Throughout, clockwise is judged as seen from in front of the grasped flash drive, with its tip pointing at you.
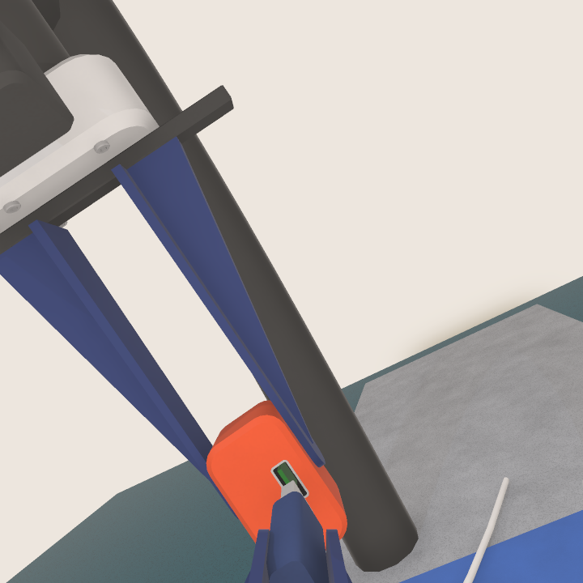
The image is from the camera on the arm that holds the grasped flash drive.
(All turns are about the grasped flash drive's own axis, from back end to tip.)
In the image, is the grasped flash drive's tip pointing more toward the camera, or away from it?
away

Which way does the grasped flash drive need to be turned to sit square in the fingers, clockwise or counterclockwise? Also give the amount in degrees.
32 degrees counterclockwise

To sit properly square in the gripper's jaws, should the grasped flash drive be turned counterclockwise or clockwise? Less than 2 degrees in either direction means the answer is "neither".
counterclockwise
